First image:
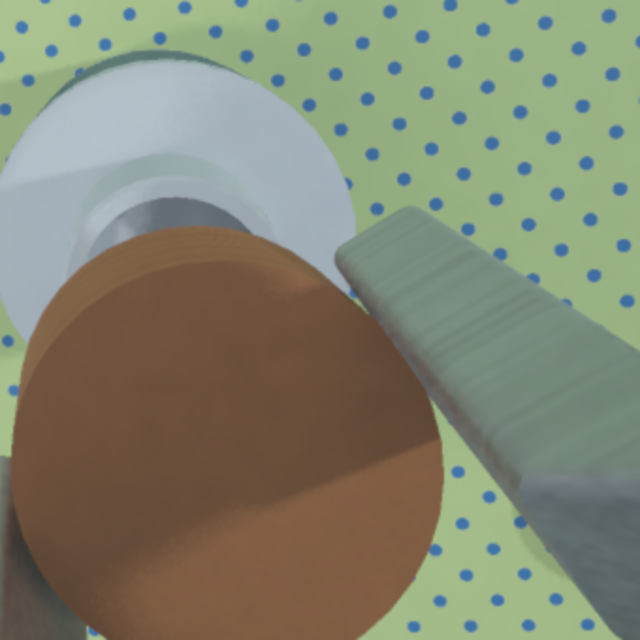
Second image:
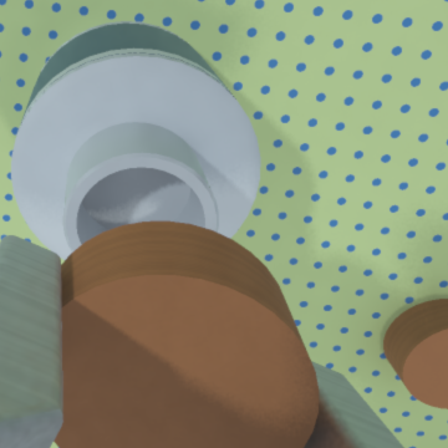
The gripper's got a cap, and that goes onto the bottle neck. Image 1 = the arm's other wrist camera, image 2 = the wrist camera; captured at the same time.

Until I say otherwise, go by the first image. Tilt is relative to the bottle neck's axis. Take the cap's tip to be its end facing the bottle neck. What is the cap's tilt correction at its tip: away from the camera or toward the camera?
The tip needs 1.8° toward the camera.
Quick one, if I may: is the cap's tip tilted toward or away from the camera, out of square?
Away
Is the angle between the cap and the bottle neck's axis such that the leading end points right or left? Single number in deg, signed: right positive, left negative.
-4.3
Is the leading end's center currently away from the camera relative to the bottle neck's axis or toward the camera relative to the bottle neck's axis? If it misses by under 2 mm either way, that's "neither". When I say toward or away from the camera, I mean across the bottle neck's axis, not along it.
neither
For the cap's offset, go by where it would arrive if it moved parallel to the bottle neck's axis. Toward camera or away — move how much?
1.0 mm toward the camera.
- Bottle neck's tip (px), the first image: (176, 289)
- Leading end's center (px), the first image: (197, 401)
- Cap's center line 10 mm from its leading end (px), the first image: (216, 453)
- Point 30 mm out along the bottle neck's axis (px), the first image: (197, 396)
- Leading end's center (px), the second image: (161, 325)
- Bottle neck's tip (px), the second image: (139, 225)
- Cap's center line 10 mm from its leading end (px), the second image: (165, 377)
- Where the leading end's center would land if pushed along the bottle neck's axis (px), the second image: (144, 222)
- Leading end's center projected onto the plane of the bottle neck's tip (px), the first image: (177, 296)
